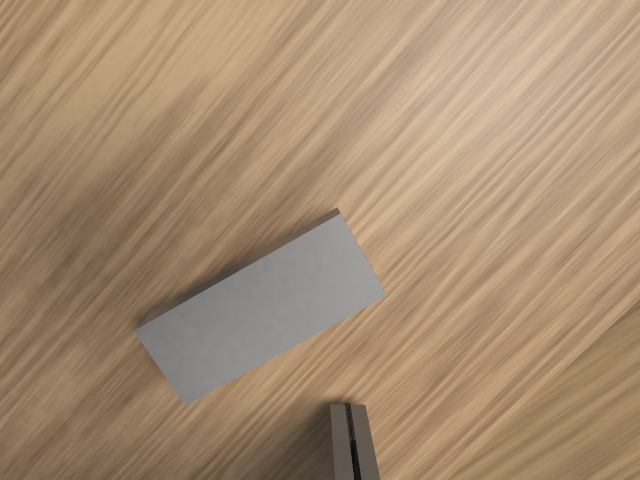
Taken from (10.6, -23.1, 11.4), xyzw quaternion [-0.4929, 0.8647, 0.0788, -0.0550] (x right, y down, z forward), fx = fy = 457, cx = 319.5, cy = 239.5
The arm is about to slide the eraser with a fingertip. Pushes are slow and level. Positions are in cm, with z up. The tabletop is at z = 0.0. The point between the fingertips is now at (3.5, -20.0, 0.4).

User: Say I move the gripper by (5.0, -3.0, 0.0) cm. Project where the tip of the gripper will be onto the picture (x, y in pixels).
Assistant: (351, 227)

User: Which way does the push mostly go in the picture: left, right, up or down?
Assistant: up

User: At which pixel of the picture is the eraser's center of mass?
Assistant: (262, 304)

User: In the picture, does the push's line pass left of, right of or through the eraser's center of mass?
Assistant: Right of it

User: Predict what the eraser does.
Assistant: It slides, and turns counterclockwise by about 35° (seen from above).
